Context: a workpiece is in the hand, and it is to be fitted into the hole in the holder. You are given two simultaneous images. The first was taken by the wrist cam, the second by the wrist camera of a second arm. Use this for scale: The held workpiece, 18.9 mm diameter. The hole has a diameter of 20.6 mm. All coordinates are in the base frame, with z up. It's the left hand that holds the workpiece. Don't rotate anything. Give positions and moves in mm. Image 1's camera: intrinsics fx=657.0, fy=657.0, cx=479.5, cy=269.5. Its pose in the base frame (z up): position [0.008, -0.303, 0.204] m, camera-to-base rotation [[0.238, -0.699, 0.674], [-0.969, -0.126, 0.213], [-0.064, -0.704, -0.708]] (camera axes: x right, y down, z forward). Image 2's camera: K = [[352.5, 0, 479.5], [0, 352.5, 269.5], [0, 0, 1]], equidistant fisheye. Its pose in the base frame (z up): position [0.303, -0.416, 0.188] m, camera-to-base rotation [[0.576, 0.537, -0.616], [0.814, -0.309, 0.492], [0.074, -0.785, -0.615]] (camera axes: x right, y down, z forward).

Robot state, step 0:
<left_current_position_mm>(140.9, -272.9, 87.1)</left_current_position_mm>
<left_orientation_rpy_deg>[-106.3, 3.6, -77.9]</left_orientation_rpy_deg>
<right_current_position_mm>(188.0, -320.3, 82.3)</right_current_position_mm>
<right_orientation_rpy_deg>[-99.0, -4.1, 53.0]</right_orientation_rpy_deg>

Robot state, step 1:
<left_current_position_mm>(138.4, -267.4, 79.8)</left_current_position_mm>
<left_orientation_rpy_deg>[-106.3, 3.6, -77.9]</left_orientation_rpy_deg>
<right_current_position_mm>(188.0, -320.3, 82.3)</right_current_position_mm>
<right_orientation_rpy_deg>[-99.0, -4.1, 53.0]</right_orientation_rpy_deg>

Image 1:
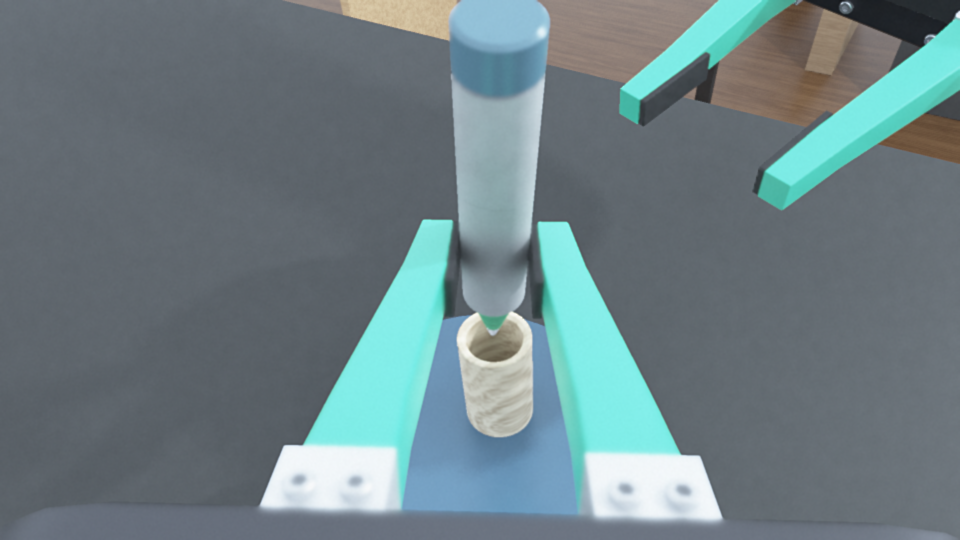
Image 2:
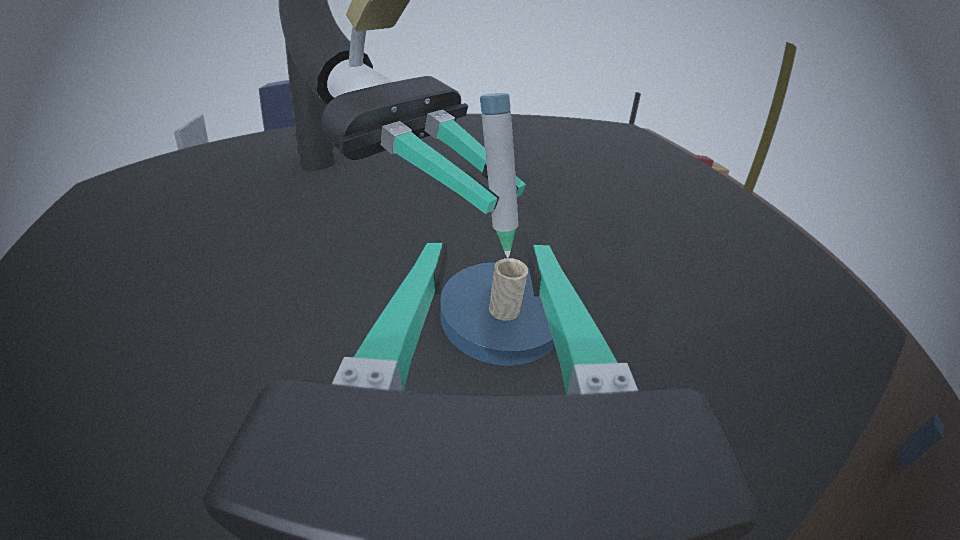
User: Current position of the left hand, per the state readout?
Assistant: (138.4, -267.4, 79.8)
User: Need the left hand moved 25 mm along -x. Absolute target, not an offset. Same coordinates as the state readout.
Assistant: (113.4, -267.4, 79.8)
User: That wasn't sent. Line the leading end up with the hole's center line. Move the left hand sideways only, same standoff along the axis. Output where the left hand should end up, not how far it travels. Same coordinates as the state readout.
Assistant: (143.2, -266.4, 79.8)
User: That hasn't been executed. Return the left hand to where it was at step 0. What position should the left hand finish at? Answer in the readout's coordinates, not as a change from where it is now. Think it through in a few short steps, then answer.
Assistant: Now at (138.4, -267.4, 79.8)
Move by (2.5, -5.5, 7.3)
x: 138.4 + 2.5 = 140.9
y: -267.4 - 5.5 = -272.9
z: 79.8 + 7.3 = 87.1
Final answer: (140.9, -272.9, 87.1)
